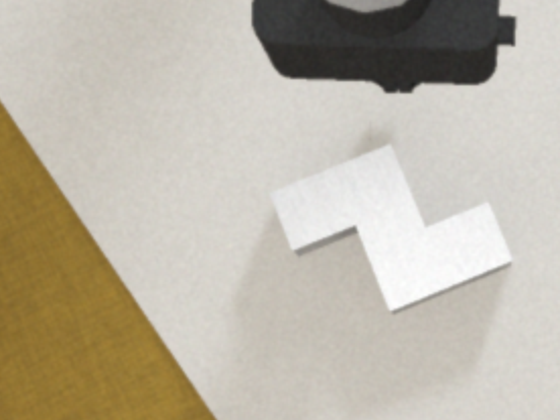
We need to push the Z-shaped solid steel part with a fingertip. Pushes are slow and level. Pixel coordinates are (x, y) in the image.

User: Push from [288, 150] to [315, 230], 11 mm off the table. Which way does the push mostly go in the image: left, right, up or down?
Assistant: down

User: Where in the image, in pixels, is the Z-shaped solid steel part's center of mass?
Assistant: [391, 230]

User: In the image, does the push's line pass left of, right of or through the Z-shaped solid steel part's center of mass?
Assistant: Left of it

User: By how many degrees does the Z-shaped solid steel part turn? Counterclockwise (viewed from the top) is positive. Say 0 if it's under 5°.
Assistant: 20
